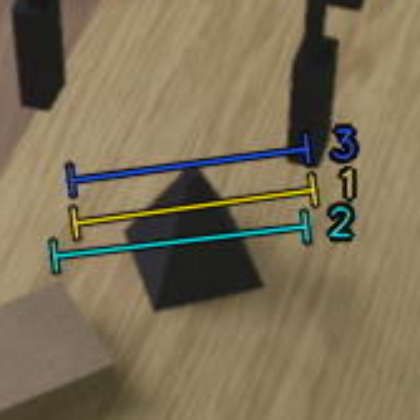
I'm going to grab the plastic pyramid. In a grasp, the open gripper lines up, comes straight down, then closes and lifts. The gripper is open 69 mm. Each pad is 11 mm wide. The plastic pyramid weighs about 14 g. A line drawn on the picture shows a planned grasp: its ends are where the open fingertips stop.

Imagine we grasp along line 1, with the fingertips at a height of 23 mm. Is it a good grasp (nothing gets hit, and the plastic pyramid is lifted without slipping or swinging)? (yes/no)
yes
